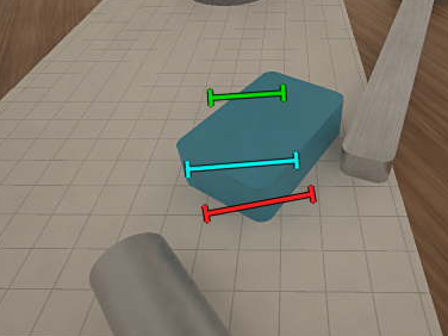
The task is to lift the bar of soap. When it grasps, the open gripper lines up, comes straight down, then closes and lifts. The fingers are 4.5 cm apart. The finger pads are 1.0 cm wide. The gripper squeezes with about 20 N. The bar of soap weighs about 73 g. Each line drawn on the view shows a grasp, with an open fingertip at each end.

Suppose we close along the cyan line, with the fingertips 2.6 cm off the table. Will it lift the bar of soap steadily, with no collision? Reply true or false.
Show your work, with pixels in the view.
Open fingertips: [187, 169] and [296, 160]
Way in: clear.
Between the pads: nothing. They close 0.2 cm short of it.
Answer: false
